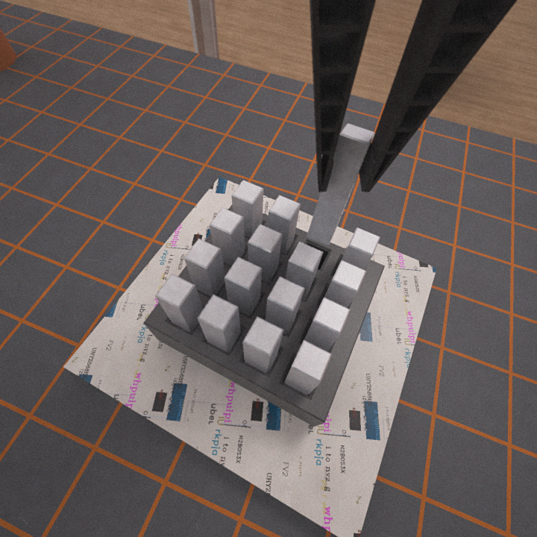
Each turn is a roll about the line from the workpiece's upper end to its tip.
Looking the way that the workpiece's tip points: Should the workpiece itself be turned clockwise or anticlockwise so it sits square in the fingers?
anticlockwise

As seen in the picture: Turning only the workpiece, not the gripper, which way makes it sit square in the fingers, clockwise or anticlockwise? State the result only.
anticlockwise

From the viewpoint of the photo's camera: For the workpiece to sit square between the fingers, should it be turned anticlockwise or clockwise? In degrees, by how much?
anticlockwise, 24°
